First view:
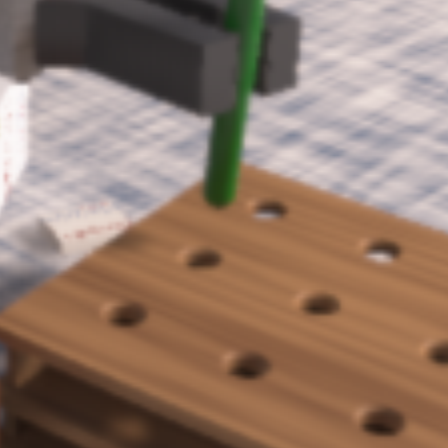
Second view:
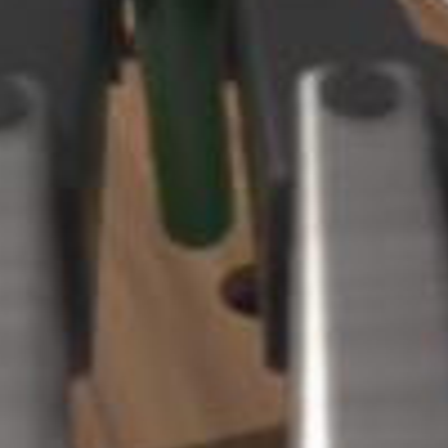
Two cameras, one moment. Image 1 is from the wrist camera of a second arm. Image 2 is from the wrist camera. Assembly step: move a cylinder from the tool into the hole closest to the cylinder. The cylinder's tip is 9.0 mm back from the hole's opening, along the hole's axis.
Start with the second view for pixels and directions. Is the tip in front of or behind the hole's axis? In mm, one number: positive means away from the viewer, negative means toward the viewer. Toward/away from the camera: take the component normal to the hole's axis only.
-3.2

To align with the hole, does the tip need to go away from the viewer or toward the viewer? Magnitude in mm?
3.2 mm away

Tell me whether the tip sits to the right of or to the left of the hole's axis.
left

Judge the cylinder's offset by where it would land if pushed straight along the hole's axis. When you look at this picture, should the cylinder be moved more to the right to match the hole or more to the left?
right

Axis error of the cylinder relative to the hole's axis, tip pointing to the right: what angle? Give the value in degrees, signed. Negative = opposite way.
4

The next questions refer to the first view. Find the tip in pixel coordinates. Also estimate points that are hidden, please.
(216, 206)

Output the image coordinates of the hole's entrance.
(200, 257)

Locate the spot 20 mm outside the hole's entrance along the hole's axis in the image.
(207, 174)

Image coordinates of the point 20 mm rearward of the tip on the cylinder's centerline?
(229, 121)

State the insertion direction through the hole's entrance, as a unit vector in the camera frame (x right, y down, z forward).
[-0.05, 0.86, 0.51]

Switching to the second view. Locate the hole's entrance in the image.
(264, 289)

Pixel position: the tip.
(199, 242)

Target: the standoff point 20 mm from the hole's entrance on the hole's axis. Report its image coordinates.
(267, 132)

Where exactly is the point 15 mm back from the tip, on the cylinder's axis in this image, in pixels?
(186, 117)

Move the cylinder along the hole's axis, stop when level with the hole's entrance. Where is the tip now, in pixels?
(200, 309)

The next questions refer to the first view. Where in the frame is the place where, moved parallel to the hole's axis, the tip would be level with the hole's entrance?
(213, 243)

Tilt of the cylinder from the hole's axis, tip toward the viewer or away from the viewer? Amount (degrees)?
3° toward

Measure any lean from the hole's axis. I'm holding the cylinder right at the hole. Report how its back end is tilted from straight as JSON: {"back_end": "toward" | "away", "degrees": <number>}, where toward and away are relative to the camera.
{"back_end": "away", "degrees": 3}
